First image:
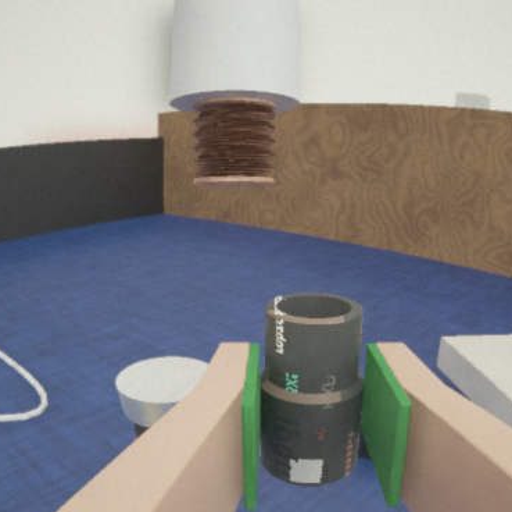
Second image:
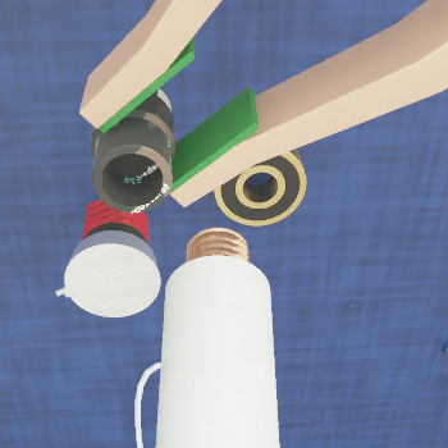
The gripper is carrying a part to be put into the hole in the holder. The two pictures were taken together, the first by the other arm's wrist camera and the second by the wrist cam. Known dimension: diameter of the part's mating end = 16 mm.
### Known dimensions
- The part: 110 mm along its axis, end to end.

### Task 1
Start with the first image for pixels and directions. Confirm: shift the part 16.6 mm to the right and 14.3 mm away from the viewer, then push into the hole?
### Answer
Not yet. Tilt the part's tail end 6 degrees toward the viewer, pivoting on its tip. Then make that move, and guide it straight in.
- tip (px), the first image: (234, 185)
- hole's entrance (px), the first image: (314, 306)
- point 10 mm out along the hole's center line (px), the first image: (315, 263)
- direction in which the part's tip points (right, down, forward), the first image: [-0.01, 0.96, 0.28]
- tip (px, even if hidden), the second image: (217, 249)
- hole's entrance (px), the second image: (132, 180)
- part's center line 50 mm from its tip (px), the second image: (217, 419)
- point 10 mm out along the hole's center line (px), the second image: (131, 200)
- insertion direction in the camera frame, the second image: [-0.07, -0.62, 0.78]
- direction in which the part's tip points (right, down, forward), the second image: [0.02, -0.67, 0.74]
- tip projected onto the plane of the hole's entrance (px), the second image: (209, 188)
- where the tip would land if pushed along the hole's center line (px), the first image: (237, 327)
